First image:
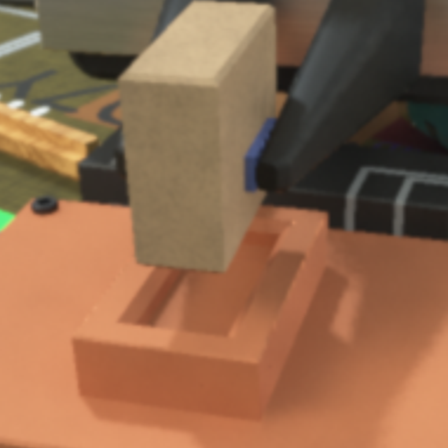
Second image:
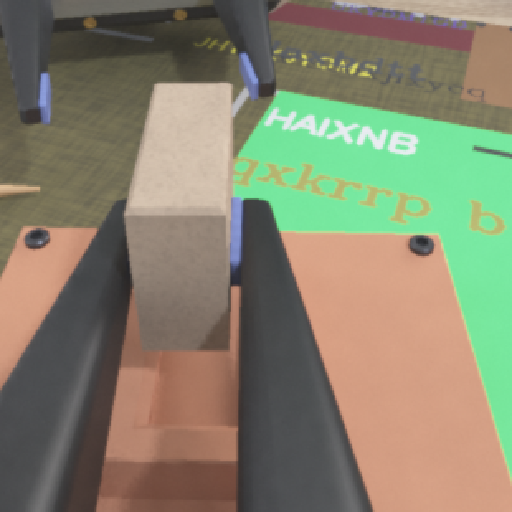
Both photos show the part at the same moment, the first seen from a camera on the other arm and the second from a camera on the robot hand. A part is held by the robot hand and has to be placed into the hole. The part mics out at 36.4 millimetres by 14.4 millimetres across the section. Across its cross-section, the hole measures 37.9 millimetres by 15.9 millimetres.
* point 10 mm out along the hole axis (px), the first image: (209, 216)
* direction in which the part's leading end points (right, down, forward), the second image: [0.00, 0.84, 0.54]
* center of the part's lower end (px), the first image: (211, 219)
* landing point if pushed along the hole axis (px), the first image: (214, 278)
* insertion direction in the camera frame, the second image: [0.00, 0.83, 0.55]

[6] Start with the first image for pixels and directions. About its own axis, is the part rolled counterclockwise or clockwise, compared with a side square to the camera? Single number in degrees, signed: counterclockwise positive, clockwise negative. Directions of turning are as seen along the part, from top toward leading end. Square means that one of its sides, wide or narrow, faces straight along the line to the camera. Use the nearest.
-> -17
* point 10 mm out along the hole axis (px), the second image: (200, 291)
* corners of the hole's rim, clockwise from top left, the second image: (173, 255), (246, 257), (240, 419), (146, 417)
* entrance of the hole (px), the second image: (202, 327)
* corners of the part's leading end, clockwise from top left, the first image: (203, 172), (271, 178), (221, 273), (142, 265)
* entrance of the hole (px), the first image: (211, 267)

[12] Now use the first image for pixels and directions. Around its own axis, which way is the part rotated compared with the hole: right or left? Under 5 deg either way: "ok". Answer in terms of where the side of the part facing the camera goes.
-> ok
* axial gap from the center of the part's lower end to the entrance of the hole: 11.4 mm

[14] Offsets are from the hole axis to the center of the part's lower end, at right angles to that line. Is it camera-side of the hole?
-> Yes.

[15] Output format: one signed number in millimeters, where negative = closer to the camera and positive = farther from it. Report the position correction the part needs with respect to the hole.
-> 3.7
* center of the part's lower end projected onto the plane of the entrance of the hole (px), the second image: (196, 313)
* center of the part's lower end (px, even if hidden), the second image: (193, 272)
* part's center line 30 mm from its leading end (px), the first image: (203, 42)

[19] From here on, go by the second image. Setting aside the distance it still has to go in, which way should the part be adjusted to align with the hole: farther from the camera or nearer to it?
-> Nearer

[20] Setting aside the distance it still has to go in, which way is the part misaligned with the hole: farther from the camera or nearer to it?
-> Farther

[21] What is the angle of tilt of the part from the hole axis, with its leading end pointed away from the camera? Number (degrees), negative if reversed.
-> -1
